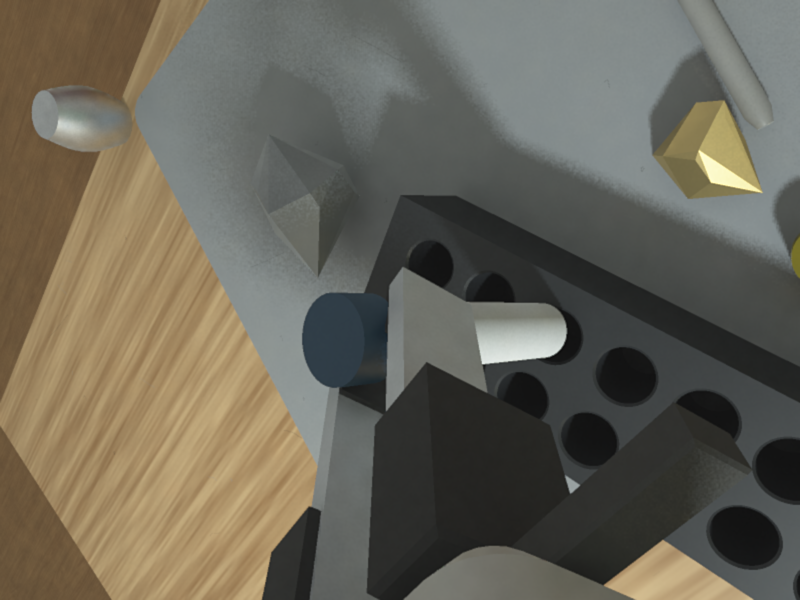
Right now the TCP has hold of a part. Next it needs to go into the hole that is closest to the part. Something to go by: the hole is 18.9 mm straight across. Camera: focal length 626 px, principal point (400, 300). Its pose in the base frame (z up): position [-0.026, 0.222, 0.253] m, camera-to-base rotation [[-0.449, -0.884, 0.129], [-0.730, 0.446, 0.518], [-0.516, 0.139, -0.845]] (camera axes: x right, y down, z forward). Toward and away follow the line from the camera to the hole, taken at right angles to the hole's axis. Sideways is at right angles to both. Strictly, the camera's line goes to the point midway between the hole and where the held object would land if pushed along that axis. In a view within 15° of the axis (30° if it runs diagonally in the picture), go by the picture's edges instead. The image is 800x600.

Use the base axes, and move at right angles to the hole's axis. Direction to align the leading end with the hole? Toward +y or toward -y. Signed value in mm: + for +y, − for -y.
-1
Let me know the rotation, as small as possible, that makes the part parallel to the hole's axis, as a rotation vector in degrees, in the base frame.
[7, -13, 0]
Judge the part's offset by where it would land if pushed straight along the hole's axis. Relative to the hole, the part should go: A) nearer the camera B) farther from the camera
A
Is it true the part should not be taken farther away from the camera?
Yes
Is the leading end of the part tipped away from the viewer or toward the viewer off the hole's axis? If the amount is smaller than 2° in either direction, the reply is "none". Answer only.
toward
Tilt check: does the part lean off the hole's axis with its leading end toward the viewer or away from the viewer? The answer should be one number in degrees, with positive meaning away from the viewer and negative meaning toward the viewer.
-6
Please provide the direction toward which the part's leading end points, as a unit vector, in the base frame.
[-0.22, -0.12, -0.97]
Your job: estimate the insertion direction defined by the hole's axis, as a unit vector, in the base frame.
[0.00, 0.00, -1.00]
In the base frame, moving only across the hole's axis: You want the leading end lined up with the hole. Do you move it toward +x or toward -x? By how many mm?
3 mm -x
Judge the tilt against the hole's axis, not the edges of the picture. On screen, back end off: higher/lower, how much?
Higher, 13°
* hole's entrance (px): (553, 335)
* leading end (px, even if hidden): (543, 330)
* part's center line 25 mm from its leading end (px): (501, 332)
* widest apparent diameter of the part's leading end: 48 px
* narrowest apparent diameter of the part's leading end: 42 px
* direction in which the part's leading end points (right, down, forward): [0.68, 0.01, 0.73]
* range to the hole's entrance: 22.0 cm
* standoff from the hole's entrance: 2 mm
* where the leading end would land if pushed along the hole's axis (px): (545, 329)
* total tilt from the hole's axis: 15°
